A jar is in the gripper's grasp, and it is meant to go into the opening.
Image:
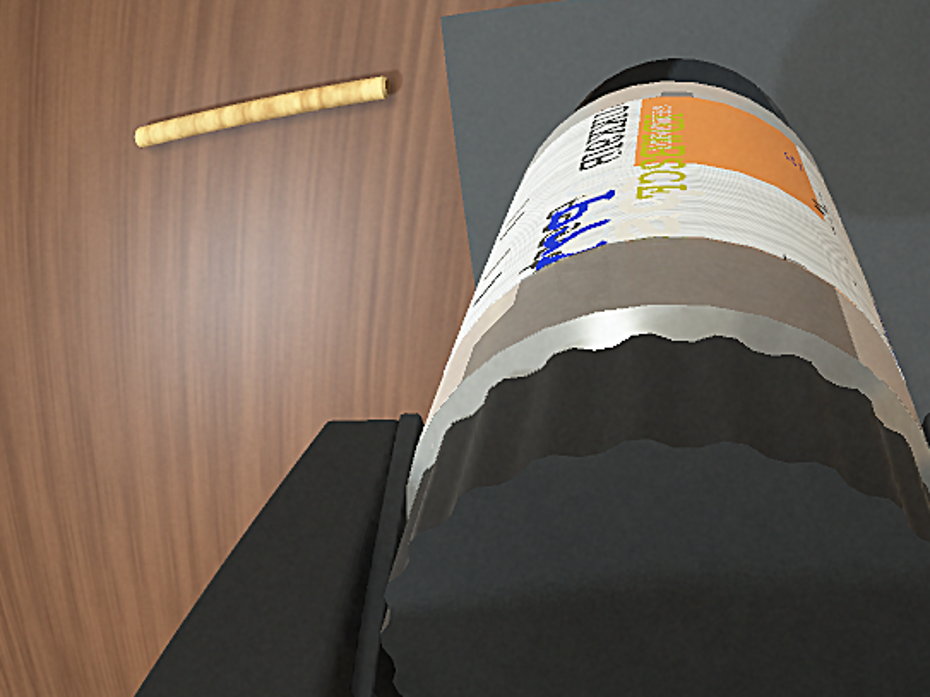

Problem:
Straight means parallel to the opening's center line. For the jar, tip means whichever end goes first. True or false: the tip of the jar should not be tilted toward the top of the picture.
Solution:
True
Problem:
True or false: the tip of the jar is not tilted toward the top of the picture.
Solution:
False
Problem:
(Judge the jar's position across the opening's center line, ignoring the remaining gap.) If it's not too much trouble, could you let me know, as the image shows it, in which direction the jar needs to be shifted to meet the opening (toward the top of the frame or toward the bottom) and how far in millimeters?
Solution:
Toward the bottom of the frame, 1 mm
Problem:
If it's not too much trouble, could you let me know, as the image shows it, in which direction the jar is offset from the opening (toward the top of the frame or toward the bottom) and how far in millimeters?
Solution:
Toward the top of the frame, 1 mm
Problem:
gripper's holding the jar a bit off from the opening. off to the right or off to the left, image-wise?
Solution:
to the left
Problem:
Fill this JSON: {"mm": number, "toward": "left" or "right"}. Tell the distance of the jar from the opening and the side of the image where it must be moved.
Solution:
{"mm": 1, "toward": "right"}
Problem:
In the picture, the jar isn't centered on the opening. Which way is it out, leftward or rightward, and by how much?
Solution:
Leftward, 1 mm
